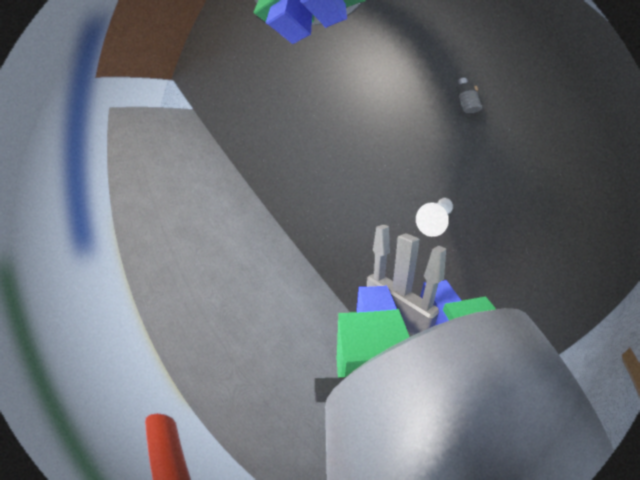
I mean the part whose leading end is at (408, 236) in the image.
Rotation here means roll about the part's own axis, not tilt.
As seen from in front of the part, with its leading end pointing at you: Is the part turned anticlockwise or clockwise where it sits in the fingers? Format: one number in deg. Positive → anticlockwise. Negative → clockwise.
31
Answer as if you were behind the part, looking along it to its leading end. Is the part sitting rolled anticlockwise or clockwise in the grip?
Clockwise
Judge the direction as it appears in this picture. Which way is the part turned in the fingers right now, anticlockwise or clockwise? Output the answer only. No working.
Anticlockwise
